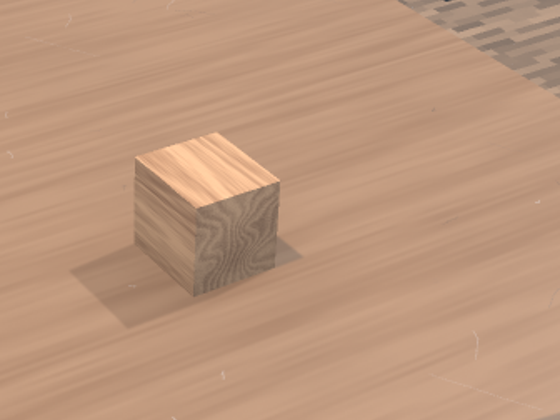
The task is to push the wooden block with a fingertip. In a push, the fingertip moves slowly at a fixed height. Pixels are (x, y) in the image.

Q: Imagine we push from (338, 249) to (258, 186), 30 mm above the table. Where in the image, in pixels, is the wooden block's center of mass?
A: (205, 212)

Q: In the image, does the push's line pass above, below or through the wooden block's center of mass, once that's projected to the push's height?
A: Above it

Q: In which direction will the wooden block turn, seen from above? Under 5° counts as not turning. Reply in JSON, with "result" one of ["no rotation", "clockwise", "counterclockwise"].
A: {"result": "counterclockwise"}
